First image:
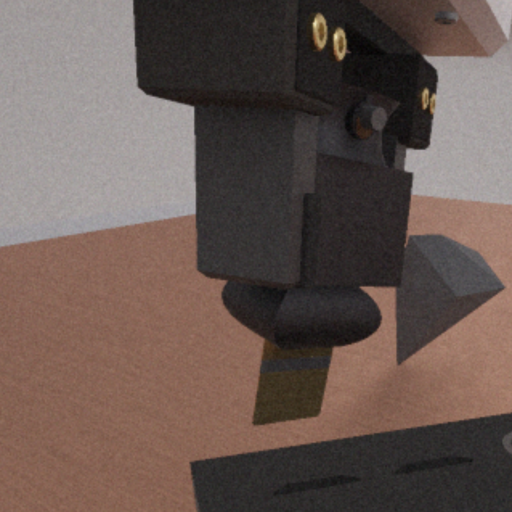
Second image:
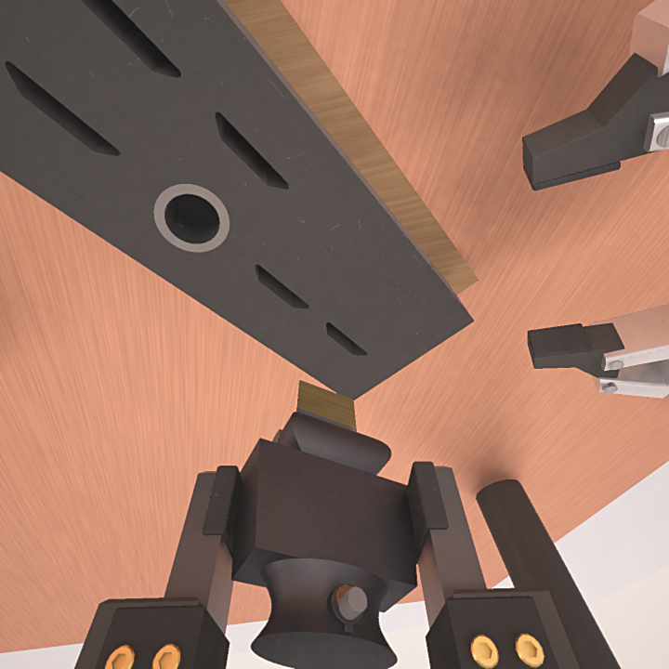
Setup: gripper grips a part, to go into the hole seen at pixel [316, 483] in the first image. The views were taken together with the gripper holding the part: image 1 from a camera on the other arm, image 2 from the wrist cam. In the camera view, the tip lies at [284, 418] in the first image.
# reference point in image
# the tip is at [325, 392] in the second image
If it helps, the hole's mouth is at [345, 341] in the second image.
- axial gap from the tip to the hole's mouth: 11.8 mm
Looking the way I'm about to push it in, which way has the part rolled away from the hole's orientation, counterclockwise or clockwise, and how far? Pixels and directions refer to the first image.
Counterclockwise, 21.6°.
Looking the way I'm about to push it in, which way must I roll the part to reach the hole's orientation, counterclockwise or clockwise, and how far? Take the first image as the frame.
Clockwise, 21.6°.
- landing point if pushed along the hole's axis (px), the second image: [321, 369]
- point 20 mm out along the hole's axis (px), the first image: [315, 415]
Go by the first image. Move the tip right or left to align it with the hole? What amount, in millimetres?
right, 8.1 mm
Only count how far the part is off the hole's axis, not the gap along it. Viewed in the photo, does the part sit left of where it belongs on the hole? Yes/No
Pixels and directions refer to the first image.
Yes
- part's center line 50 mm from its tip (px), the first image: [317, 225]
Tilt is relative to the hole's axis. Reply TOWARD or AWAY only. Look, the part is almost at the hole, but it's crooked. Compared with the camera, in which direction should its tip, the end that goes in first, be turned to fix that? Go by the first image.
AWAY
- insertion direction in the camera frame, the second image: [-0.15, -0.65, 0.75]
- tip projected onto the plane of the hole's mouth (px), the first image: [285, 456]
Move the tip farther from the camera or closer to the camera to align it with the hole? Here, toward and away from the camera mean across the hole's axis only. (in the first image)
closer
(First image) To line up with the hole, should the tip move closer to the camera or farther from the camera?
closer
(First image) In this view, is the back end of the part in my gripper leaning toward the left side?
No
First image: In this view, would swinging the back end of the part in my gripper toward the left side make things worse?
No
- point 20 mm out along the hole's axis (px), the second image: [355, 381]
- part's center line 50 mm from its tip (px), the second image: [326, 520]
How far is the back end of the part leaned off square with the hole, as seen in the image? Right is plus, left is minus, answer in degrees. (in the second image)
-6.0°
